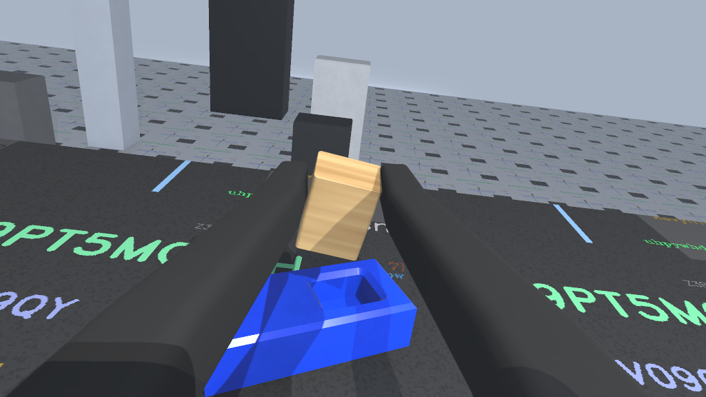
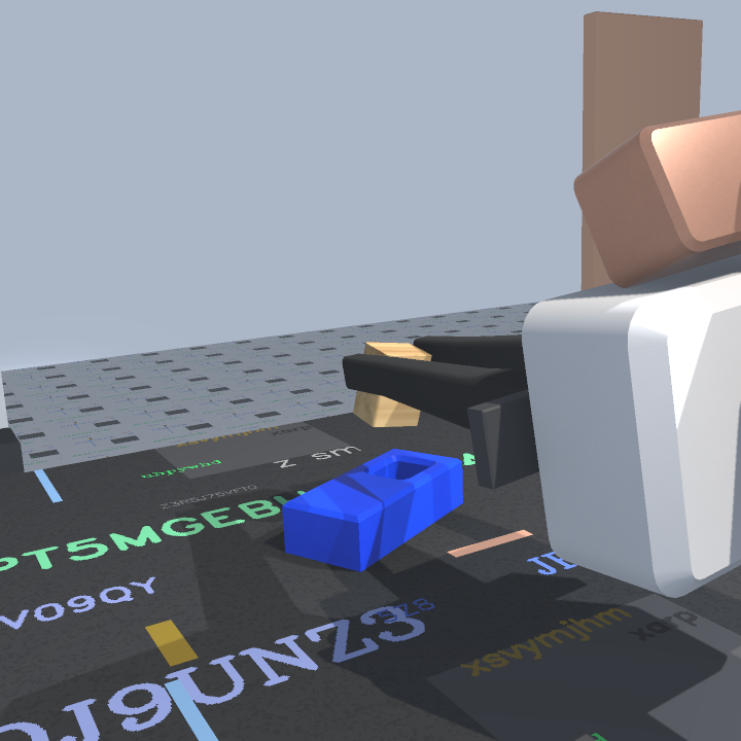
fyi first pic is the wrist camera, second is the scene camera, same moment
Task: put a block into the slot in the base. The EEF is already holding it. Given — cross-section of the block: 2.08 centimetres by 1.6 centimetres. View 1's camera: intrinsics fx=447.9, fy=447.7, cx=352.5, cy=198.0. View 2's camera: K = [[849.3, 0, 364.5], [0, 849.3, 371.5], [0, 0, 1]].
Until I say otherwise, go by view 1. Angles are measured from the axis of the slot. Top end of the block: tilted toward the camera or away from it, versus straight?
Toward
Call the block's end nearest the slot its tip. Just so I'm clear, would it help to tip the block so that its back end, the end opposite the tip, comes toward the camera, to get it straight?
No
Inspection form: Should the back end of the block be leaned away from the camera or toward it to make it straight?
The back end should be leaned 10° away from the camera.
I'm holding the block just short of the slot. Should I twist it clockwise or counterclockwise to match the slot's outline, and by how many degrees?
Counterclockwise, 24 degrees.
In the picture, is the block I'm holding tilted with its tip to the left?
Yes
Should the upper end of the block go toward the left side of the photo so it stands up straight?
Yes
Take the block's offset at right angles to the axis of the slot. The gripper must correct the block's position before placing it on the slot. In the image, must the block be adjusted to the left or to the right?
To the right
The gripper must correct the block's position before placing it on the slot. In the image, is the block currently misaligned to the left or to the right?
To the left
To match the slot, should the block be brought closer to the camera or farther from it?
Farther
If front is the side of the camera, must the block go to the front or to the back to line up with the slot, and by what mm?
To the back, 5 mm.
